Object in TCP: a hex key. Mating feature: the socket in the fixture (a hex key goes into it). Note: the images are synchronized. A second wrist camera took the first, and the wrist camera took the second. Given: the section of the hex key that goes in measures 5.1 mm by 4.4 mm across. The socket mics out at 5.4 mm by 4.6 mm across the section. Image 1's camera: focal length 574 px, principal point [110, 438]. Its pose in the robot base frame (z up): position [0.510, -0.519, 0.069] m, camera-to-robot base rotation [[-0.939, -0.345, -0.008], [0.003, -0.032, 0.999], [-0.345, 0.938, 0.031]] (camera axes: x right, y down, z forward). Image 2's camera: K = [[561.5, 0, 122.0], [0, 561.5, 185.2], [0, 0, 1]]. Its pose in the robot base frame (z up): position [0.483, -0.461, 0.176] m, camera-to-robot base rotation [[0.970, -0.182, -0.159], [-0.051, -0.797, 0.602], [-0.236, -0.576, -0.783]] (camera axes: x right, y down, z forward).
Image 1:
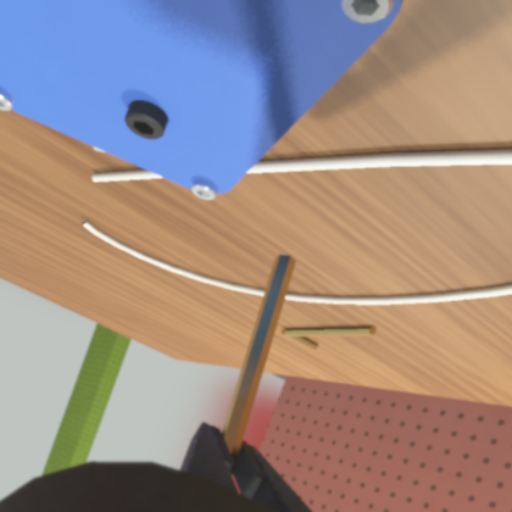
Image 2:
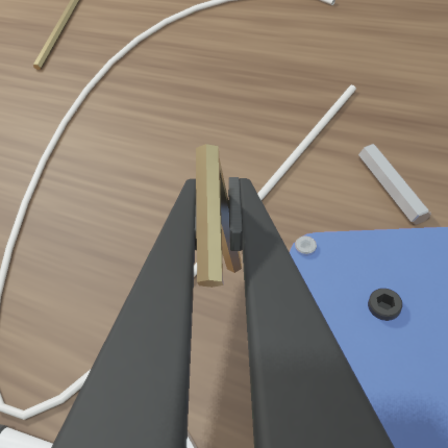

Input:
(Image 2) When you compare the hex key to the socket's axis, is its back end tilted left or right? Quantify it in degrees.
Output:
1° right

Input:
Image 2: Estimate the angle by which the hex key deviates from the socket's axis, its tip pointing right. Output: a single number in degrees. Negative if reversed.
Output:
-1

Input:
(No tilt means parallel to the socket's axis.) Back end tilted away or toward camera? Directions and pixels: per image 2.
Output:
toward

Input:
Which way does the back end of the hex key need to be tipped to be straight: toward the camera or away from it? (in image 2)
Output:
The back end needs to be tipped away from the camera.

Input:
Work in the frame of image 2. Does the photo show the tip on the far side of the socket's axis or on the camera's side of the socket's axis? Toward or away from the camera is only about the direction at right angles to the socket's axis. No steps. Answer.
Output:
far side

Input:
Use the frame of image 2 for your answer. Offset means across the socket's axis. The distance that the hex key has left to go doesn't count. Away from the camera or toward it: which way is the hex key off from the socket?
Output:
away
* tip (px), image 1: [285, 258]
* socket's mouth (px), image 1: [143, 128]
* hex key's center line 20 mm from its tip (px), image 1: [263, 333]
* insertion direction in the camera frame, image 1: [0.34, -0.94, -0.03]
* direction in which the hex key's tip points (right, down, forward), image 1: [0.31, -0.94, 0.15]
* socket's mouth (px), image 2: [385, 301]
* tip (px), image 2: [234, 265]
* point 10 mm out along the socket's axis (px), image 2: [390, 286]
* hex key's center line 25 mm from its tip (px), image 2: [227, 238]
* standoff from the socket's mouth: 10.4 mm
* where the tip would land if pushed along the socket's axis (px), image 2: [236, 280]
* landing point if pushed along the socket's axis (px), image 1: [301, 217]

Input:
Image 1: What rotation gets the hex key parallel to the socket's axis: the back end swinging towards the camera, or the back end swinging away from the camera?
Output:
away

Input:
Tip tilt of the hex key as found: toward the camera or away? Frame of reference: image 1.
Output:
As found, the tip is tilted 10° away from the camera.

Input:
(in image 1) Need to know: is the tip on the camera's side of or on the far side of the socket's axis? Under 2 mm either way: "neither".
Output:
far side
